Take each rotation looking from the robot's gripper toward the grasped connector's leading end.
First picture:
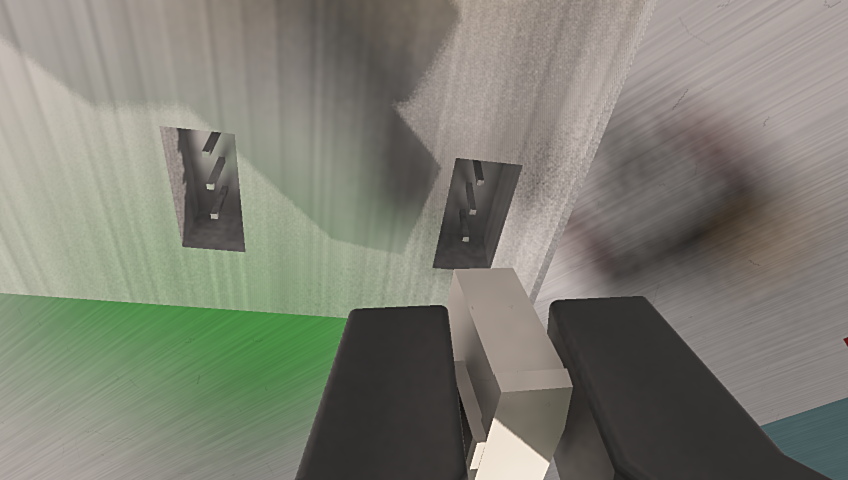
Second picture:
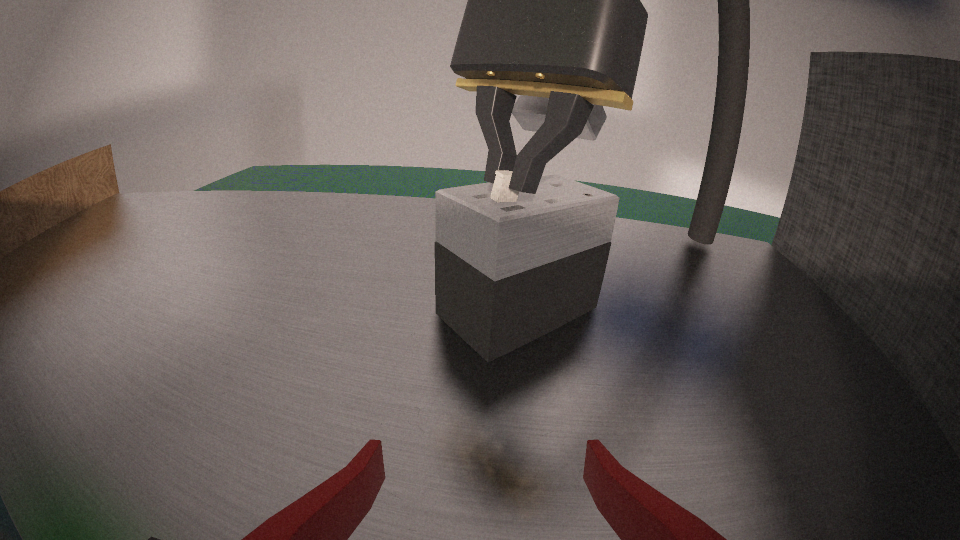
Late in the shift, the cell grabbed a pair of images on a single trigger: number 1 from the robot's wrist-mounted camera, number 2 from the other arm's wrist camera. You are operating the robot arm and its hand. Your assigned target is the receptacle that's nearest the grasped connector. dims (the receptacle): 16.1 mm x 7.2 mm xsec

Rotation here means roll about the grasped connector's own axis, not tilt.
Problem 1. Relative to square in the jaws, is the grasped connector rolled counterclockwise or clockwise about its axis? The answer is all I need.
Clockwise
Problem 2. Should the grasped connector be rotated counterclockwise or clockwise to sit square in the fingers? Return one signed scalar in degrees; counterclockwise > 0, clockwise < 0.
8.8
